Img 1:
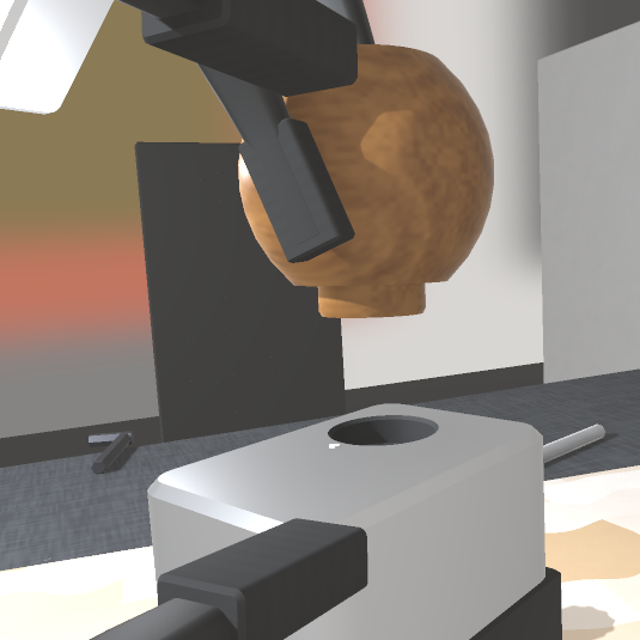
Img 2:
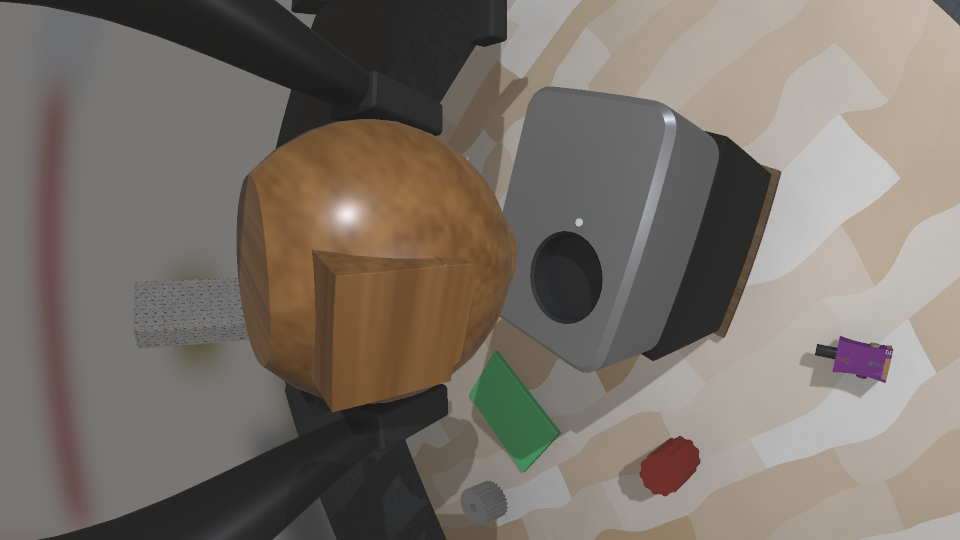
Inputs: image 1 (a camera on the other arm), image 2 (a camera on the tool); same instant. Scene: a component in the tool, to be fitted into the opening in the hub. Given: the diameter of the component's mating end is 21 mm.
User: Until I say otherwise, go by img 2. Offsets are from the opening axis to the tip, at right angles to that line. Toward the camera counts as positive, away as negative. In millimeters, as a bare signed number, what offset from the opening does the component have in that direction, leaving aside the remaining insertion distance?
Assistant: -1.2
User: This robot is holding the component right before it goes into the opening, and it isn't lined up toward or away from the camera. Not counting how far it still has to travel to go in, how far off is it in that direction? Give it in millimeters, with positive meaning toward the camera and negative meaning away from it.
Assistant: -1.2 mm
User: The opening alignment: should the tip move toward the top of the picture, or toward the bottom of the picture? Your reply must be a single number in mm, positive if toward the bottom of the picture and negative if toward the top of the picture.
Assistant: 6.4
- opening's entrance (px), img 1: (383, 429)
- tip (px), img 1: (372, 314)
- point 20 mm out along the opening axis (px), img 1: (378, 335)
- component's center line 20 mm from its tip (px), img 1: (369, 211)
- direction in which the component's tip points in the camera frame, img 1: [0.03, 1.00, 0.09]
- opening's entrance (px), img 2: (563, 277)
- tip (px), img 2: (483, 252)
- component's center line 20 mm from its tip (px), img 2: (399, 258)
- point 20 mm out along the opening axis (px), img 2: (505, 281)
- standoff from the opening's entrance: 25.2 mm
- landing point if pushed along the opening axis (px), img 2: (559, 252)
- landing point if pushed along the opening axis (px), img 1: (379, 438)
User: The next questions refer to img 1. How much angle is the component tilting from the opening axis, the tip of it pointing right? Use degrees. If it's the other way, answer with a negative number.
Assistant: -1
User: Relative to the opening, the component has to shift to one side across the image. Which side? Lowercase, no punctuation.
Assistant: right
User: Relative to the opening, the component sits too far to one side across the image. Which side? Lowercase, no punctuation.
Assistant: left
